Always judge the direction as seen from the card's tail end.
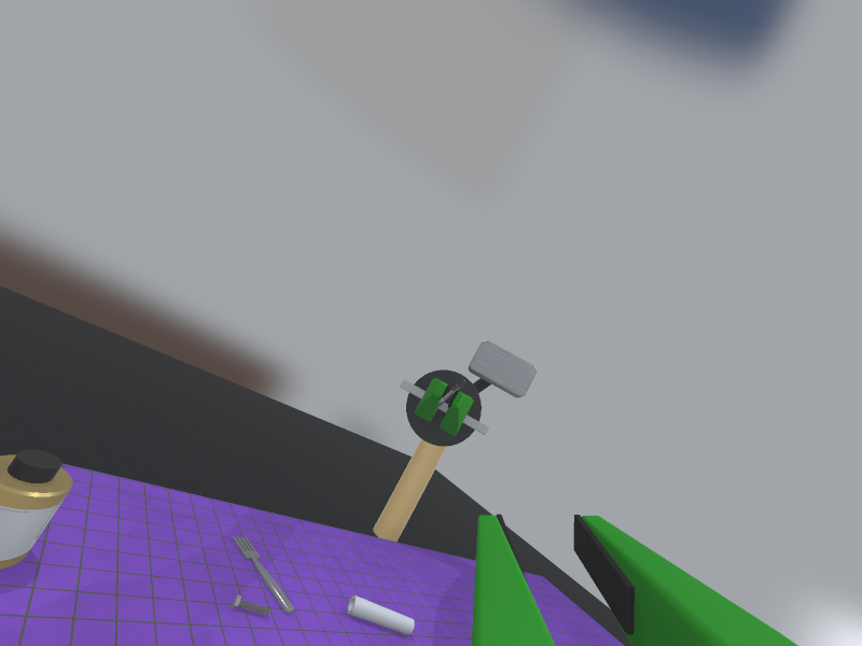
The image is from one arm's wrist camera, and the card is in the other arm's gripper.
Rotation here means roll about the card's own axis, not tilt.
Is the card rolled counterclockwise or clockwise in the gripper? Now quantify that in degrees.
counterclockwise, 20°
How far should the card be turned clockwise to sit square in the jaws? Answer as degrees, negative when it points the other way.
20
